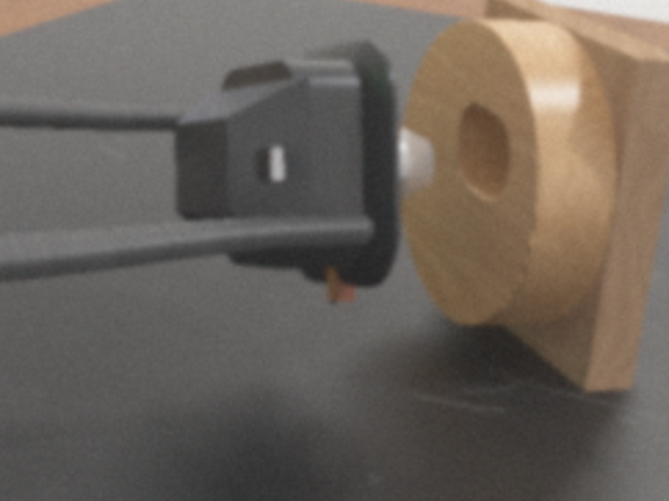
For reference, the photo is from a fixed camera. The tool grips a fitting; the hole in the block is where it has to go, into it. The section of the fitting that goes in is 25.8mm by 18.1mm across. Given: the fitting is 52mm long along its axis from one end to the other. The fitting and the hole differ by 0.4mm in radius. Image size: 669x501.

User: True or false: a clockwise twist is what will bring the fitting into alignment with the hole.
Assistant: True

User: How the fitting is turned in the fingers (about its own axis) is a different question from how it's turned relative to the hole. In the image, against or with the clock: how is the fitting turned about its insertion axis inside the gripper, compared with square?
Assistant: against the clock

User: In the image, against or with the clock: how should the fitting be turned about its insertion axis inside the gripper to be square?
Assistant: with the clock

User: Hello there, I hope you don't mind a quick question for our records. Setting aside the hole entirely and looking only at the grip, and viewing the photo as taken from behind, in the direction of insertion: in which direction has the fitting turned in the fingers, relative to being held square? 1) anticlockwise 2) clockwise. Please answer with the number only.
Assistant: 1

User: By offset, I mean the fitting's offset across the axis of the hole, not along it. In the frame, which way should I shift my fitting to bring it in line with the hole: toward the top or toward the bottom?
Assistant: top
